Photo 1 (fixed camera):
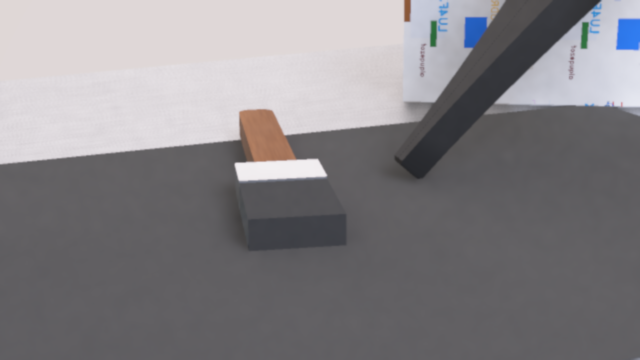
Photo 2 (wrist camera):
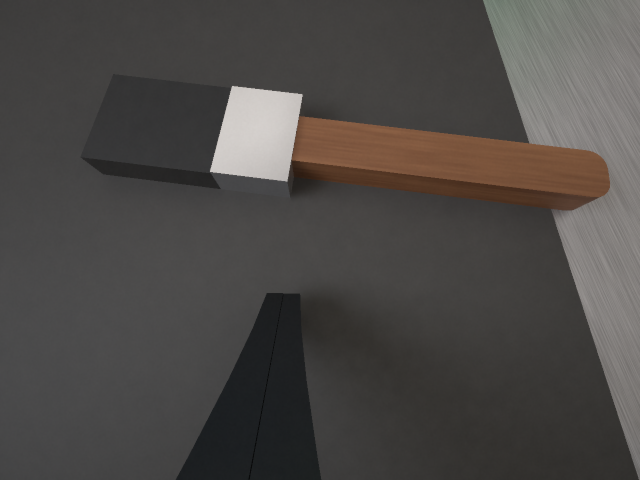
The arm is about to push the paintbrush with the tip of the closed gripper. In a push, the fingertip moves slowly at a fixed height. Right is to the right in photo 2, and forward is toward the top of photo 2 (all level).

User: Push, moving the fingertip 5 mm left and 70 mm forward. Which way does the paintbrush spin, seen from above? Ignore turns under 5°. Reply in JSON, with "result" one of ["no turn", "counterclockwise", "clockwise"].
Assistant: {"result": "clockwise"}

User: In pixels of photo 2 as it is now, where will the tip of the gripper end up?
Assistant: (278, 120)

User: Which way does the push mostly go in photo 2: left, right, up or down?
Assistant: up

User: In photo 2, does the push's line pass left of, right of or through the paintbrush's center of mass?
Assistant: Left of it
